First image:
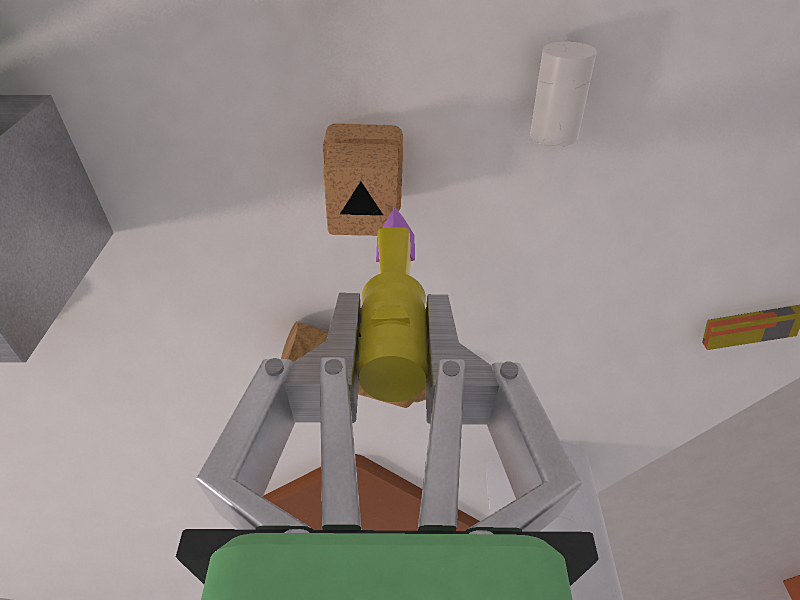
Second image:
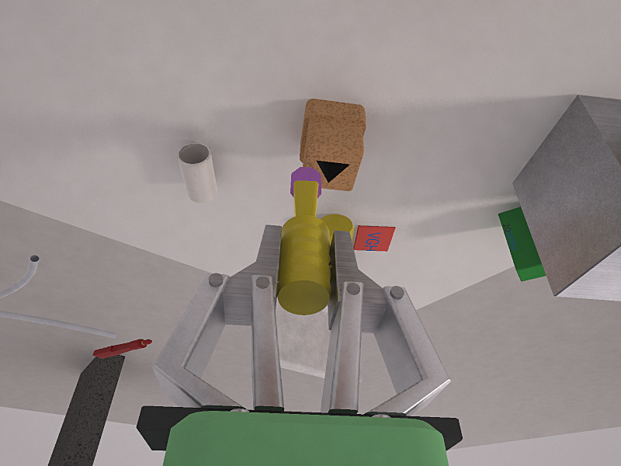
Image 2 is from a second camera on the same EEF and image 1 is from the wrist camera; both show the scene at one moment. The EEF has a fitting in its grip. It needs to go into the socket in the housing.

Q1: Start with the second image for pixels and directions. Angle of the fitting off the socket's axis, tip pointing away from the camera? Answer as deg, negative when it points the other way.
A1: +5
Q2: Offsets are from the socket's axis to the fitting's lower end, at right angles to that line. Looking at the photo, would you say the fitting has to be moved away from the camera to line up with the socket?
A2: Yes
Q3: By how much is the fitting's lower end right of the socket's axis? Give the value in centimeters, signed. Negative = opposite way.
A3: -1.24
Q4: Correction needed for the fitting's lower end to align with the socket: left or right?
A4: right
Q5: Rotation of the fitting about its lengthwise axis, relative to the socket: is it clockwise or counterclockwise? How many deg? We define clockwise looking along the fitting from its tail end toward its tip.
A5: counterclockwise, 5°
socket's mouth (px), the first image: (361, 203)
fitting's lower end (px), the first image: (395, 214)
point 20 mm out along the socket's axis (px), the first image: (358, 235)
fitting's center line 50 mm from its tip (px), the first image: (393, 317)
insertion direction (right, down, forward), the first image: [-0.01, -0.68, 0.73]
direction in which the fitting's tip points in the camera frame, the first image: [0.00, -0.75, 0.66]
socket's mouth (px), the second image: (331, 169)
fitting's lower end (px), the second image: (306, 169)
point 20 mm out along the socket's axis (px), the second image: (331, 200)
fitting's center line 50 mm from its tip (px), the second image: (304, 250)
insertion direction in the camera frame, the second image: [0.02, -0.81, 0.59]
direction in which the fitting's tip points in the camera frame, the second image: [0.00, -0.75, 0.66]
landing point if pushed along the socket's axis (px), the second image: (306, 164)
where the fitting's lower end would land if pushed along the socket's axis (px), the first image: (395, 208)
